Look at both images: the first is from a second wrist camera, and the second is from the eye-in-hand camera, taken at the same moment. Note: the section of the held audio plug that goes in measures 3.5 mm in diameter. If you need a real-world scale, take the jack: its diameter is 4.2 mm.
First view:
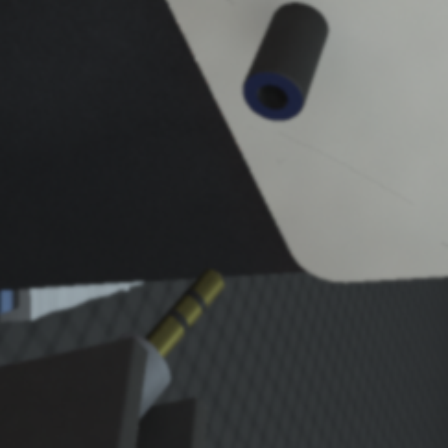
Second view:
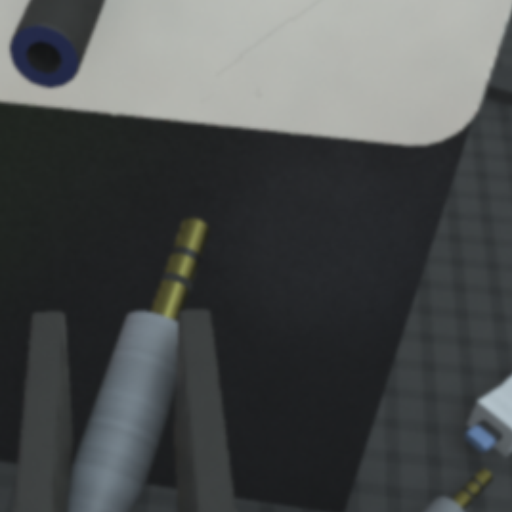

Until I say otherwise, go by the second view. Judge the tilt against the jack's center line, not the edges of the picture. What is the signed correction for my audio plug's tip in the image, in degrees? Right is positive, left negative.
-4°

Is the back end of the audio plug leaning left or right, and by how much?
Left, 4°

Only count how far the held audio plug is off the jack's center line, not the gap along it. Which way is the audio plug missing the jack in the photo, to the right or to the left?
It's missing it to the right.

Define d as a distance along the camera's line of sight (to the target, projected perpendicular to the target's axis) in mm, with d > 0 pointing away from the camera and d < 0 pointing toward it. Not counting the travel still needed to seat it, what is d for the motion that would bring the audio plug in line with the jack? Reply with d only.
-7.5

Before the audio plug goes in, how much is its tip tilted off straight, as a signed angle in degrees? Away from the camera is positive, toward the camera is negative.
-19°

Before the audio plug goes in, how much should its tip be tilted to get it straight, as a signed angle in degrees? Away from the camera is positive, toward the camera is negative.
+19°

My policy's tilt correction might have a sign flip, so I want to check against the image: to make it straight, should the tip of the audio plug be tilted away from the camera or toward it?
The tip should be tilted away from the camera.
